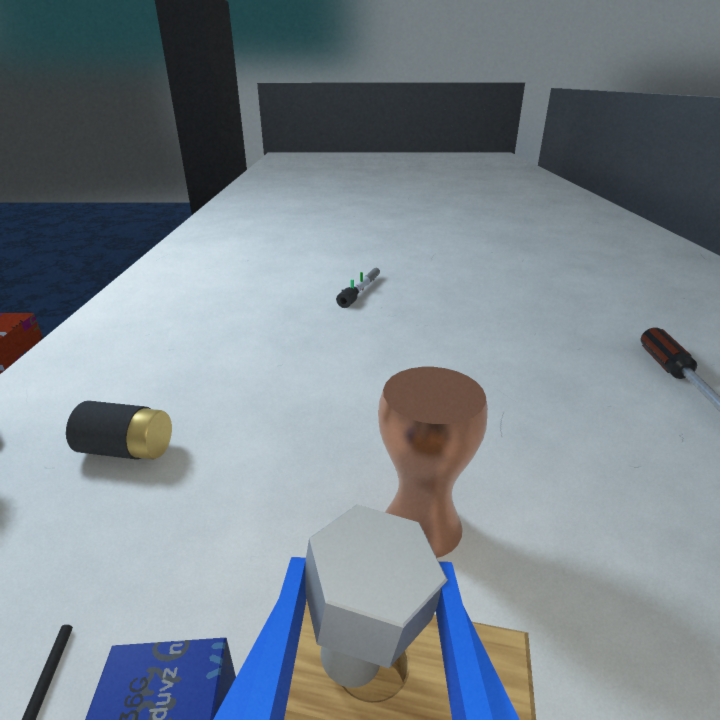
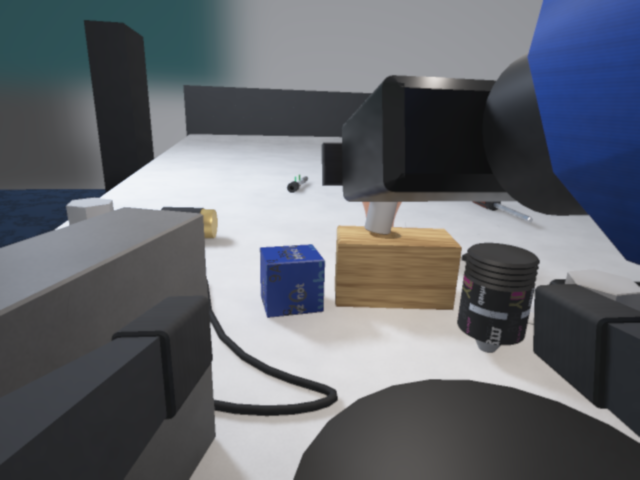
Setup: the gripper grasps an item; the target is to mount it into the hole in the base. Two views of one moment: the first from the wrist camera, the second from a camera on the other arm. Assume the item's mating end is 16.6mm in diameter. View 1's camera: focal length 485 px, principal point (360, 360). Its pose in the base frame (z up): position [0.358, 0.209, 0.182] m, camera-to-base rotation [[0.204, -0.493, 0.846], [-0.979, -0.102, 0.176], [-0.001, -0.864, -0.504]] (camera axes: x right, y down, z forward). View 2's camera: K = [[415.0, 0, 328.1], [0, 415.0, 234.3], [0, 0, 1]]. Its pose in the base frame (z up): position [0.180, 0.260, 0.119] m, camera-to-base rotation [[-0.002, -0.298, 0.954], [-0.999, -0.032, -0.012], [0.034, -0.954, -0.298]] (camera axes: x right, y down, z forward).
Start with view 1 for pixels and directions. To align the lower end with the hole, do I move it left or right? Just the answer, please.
right
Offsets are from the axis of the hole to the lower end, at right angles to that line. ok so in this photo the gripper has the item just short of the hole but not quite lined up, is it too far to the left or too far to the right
too far to the left
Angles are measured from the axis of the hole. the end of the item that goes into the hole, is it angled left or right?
left
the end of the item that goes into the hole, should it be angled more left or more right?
right
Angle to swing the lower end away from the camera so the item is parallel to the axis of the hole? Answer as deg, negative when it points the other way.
0
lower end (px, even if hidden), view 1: (350, 656)
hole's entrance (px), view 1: (372, 660)
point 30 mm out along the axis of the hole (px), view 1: (373, 592)
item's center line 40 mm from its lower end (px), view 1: (376, 561)
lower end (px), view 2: (376, 231)
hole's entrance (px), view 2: (385, 233)
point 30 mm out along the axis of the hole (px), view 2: (389, 186)
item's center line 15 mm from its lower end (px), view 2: (382, 208)
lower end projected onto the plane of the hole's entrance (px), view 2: (376, 234)
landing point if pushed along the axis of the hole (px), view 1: (350, 660)
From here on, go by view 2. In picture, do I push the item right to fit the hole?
Yes
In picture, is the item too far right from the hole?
No
